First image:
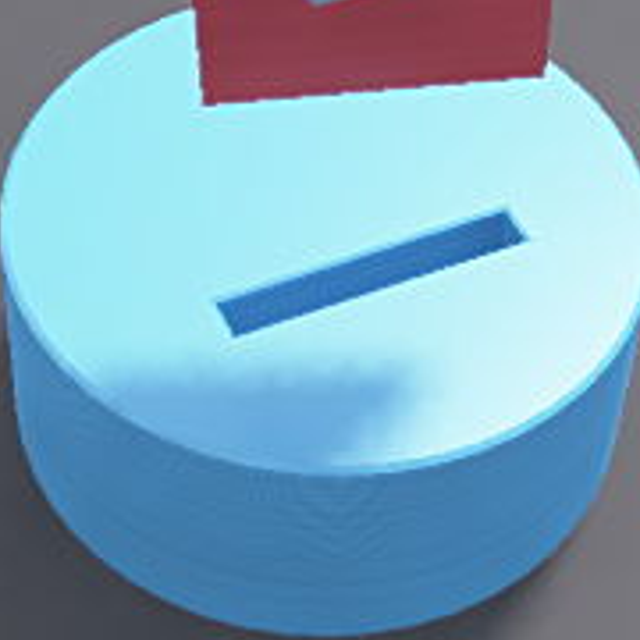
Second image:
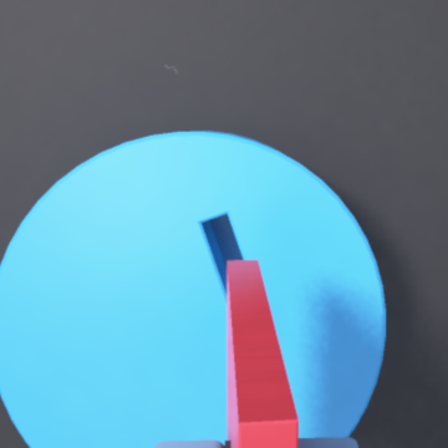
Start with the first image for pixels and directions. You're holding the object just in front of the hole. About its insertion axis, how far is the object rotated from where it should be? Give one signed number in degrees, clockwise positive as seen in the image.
+19°

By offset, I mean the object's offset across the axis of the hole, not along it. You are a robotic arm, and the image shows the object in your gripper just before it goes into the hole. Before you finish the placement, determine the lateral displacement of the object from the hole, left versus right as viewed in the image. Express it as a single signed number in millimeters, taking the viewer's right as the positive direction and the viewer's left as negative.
-2 mm

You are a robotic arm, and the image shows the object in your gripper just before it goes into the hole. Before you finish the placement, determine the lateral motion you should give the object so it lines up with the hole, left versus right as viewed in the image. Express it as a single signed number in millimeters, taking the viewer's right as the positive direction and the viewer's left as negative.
+2 mm

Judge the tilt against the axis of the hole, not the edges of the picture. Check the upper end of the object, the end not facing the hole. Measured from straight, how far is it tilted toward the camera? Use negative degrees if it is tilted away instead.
3°

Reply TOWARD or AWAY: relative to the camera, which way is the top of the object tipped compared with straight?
TOWARD

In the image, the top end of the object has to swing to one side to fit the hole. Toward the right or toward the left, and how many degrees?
Toward the right, 3°

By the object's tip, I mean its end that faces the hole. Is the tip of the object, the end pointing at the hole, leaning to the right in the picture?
Yes

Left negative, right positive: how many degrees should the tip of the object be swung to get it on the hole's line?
-3°
